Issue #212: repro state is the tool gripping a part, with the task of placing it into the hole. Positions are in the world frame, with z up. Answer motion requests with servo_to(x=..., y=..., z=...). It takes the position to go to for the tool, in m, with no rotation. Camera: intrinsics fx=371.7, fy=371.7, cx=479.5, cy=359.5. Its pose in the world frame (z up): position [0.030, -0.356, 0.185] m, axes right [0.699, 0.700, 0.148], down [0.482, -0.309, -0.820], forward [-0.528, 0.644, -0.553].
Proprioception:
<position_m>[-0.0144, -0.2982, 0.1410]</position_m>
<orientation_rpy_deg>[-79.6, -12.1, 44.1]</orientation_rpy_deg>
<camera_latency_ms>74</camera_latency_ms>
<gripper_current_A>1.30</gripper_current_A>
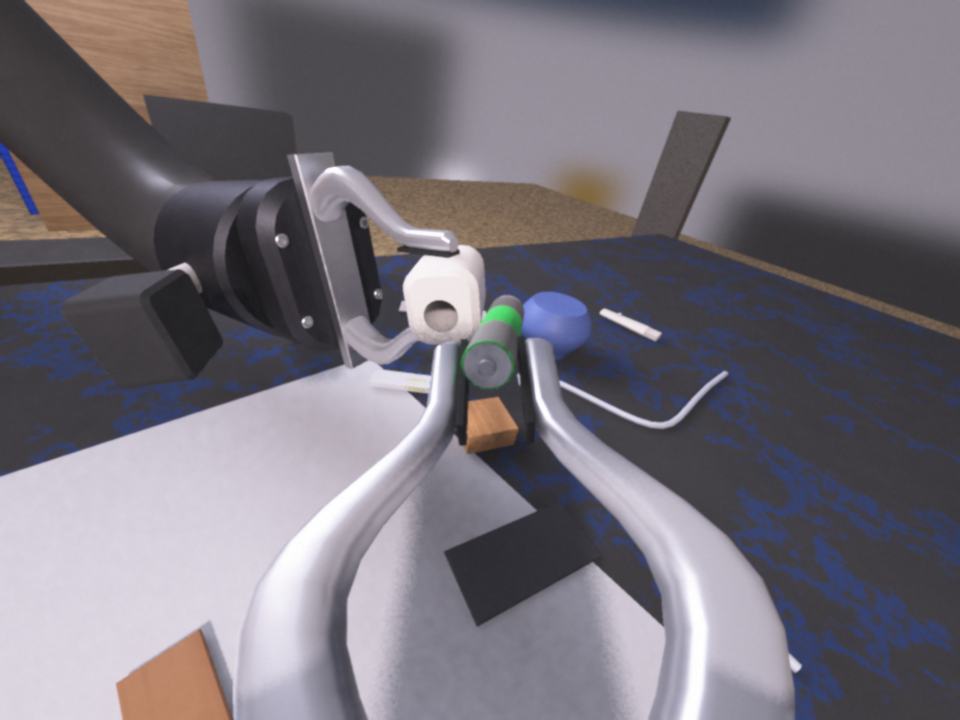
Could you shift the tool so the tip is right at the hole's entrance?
servo_to(x=-0.0301, y=-0.3108, z=0.1353)
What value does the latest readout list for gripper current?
1.30 A
